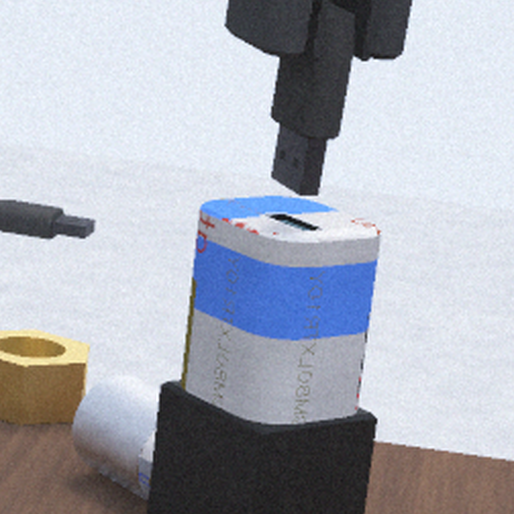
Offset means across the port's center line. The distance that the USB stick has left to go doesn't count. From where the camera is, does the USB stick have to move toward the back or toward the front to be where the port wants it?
back

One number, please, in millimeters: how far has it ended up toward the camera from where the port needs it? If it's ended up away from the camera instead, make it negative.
+4 mm

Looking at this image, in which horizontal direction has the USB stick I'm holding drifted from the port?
To the left.

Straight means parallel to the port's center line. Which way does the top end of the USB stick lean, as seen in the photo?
Right

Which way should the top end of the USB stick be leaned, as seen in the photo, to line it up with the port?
Left

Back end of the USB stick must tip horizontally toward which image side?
Left
